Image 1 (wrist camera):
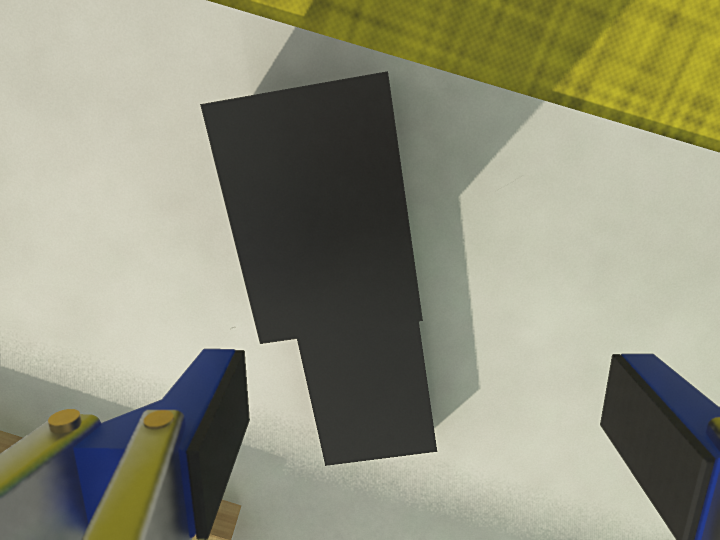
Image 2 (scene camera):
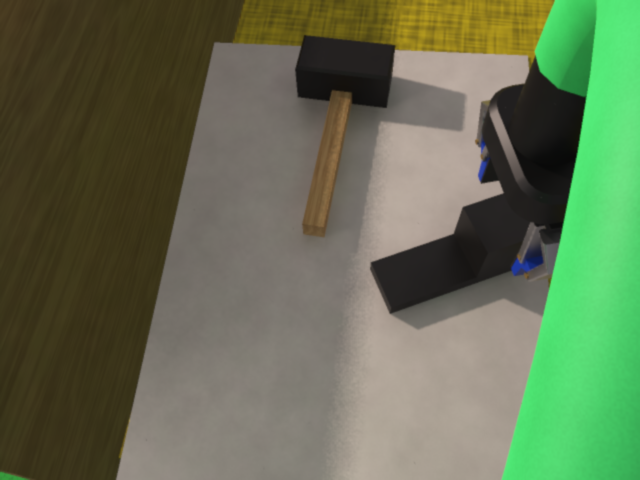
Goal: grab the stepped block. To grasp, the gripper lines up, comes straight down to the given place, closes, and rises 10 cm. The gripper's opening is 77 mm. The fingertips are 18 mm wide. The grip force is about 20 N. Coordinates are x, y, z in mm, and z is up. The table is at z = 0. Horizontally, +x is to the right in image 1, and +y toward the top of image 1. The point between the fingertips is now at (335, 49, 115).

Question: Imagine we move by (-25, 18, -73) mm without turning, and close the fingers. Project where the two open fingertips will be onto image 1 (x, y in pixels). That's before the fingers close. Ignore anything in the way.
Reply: (215, 222) and (447, 223)

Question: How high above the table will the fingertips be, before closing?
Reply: 42 mm

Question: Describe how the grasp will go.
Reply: It's held firmly, and lifts cleanly.

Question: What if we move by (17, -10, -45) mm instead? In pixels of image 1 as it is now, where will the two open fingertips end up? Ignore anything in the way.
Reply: (339, 336) and (597, 339)
